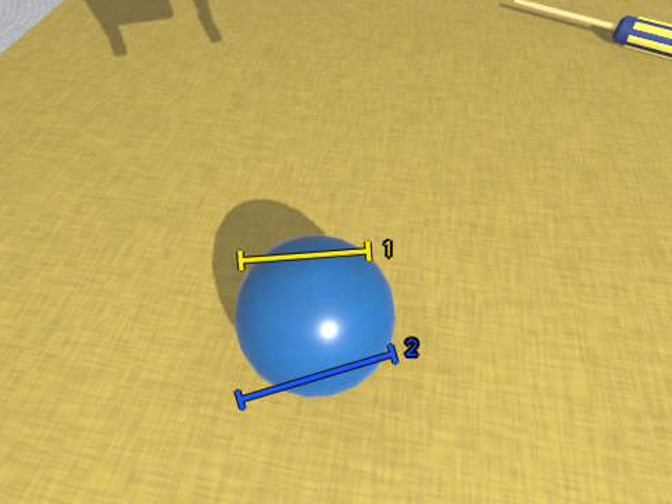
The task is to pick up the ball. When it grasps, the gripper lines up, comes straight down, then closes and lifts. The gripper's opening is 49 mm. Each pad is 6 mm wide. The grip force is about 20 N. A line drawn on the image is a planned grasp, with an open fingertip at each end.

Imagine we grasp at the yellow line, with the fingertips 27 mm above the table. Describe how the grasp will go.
A finger catches its edge, and pushes it aside.
